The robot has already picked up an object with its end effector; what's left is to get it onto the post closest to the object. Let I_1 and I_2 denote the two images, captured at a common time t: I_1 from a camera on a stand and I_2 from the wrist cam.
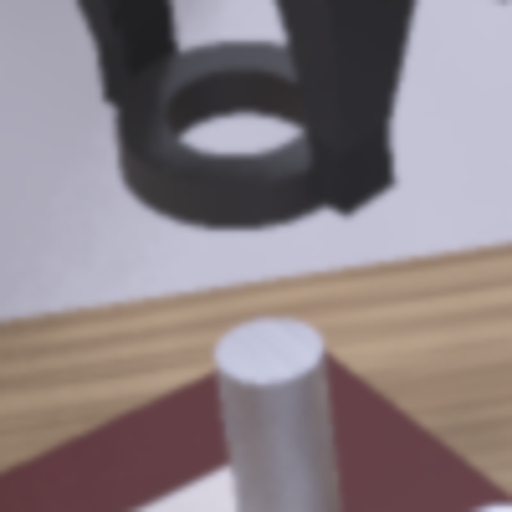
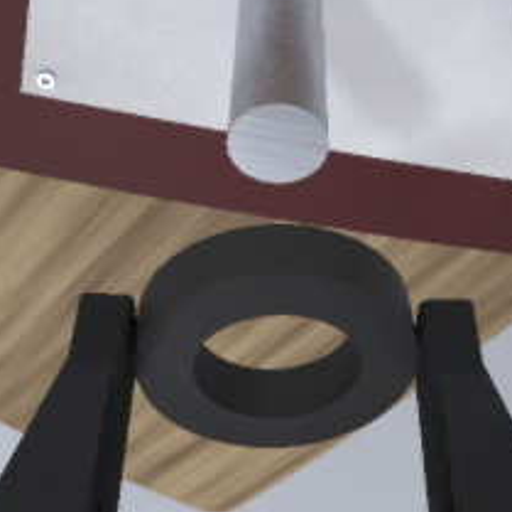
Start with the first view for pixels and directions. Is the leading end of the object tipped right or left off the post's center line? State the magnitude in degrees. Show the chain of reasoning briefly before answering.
Leading end at (242, 158)
10 mm back along its center line: (237, 98)
If it were straight, that would be at (234, 97)
The difference has a component of 2.8 px right
At about 7.48 px/mm, that's 2.8 / 7.48 = 0.4 mm
Its rear end leans asin(0.4 / 10) = 2° that way, so its leading end points left
Final answer: Left, 2°
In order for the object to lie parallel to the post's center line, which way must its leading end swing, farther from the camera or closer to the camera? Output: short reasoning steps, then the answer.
If it were straight, the object would be seen about 56° from end-on
It's seen about 54° from end-on
Its rear end leans 56 - 54 = 2° closer to the camera, so its leading end points farther from the camera
Final answer: Closer
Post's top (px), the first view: (269, 350)
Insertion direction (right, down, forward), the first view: [0.00, 0.78, 0.62]
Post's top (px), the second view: (277, 144)
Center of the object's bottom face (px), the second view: (274, 319)
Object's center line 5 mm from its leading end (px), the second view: (276, 351)
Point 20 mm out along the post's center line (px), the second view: (276, 241)
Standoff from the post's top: 33.2 mm
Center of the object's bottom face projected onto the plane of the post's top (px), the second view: (277, 147)
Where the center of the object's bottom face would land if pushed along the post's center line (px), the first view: (266, 352)
